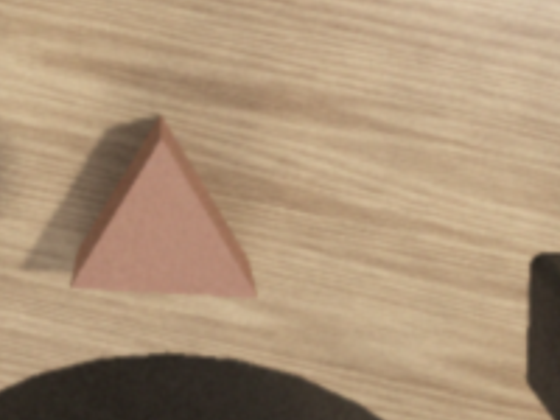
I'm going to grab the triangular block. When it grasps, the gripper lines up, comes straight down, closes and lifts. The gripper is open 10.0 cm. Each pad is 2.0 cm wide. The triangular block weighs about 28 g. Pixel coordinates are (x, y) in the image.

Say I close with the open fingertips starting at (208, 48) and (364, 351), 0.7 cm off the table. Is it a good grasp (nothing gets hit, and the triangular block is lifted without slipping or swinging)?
No.
